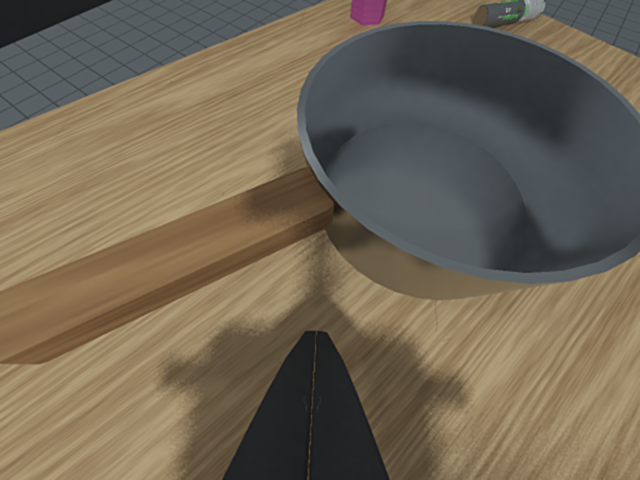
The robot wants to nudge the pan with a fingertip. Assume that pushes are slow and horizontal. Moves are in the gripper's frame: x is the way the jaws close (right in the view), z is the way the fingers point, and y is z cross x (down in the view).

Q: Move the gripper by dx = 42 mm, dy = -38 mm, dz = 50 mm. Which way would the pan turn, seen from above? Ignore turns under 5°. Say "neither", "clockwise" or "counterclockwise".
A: neither
